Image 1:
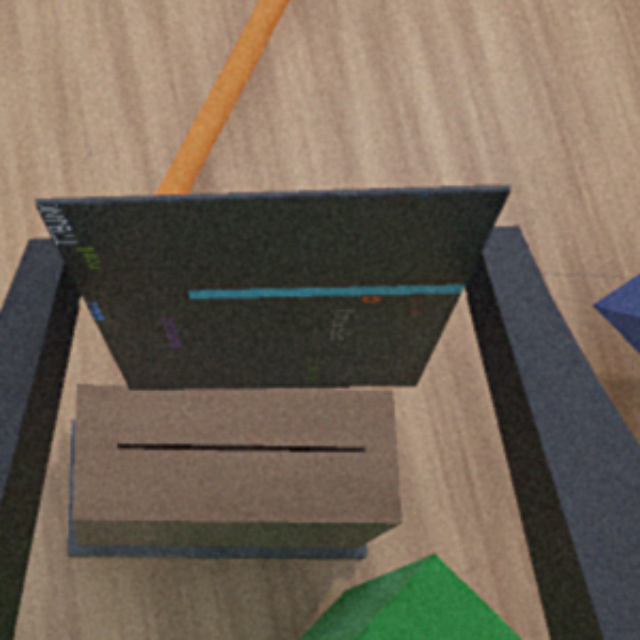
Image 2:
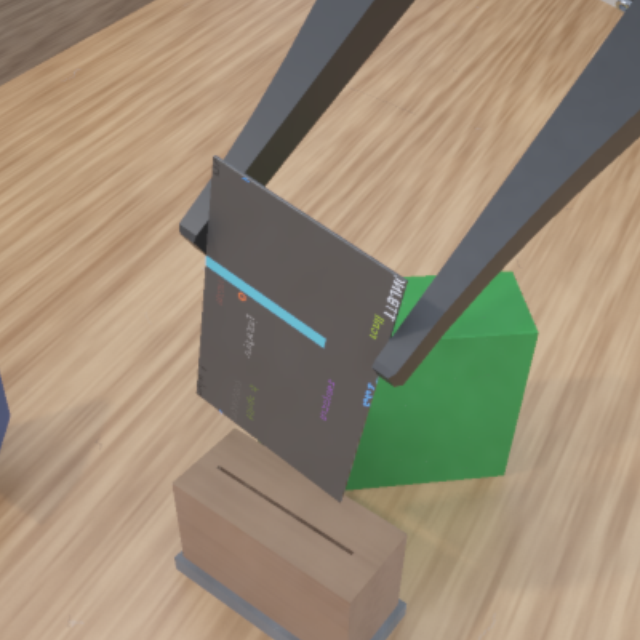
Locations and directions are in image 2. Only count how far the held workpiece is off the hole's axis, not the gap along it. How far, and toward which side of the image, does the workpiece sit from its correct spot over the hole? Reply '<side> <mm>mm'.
left 4.1mm
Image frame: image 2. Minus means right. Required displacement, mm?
-4.1 mm
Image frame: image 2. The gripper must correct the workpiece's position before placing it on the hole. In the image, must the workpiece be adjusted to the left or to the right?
To the right
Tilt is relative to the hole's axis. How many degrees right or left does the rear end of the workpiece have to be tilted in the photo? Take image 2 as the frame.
7° left.
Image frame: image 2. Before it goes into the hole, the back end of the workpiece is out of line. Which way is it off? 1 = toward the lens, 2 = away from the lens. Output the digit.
1
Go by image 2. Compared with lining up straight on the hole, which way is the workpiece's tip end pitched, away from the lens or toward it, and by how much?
Away from the lens, 5°
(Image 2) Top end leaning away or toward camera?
toward
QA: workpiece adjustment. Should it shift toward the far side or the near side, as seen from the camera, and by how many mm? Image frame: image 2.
Far side, 2.5 mm
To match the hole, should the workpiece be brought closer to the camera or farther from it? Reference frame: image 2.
Farther
